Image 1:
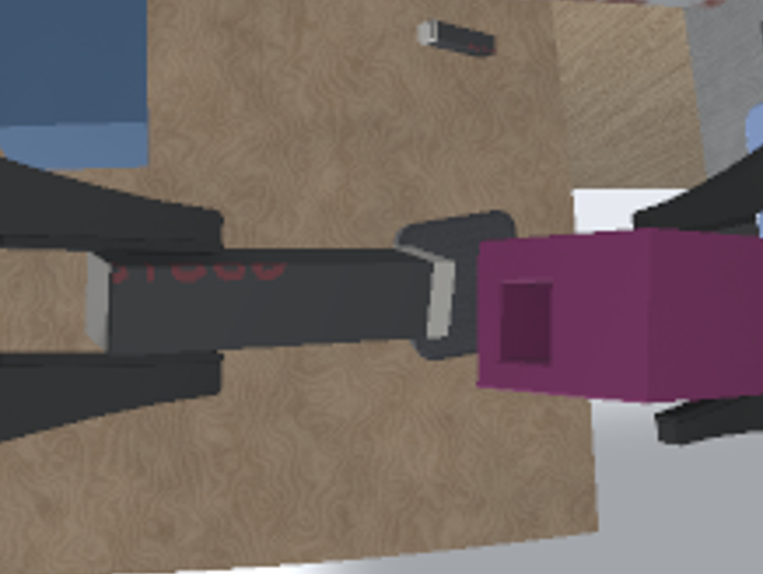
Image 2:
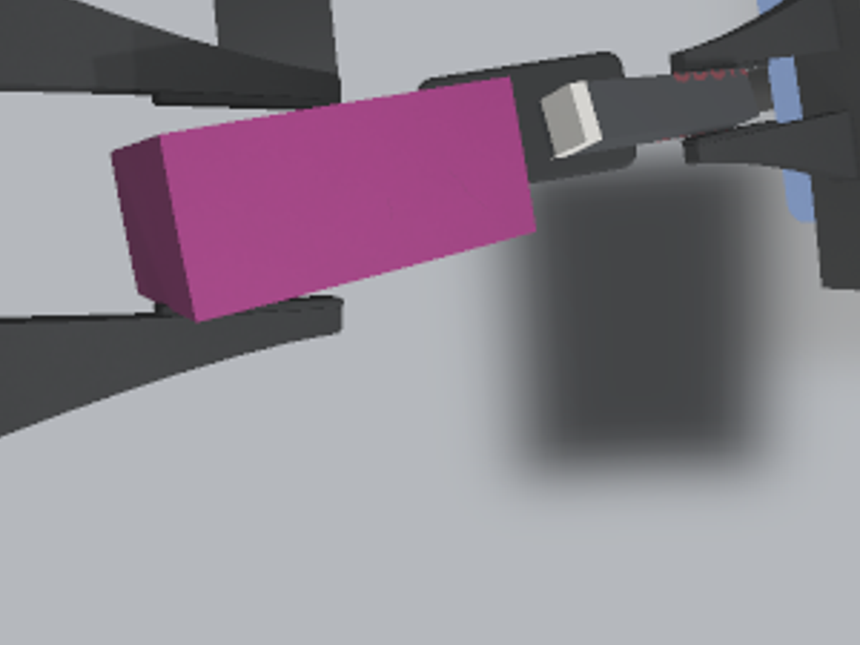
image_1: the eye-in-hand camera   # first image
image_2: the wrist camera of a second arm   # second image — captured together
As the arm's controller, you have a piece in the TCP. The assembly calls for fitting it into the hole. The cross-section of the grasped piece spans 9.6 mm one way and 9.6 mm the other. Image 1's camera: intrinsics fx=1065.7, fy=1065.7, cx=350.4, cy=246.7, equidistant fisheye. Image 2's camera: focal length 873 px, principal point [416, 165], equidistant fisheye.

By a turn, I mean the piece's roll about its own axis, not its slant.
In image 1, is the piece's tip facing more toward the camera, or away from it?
Away
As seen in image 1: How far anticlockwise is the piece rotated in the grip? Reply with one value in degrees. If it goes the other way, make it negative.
-13
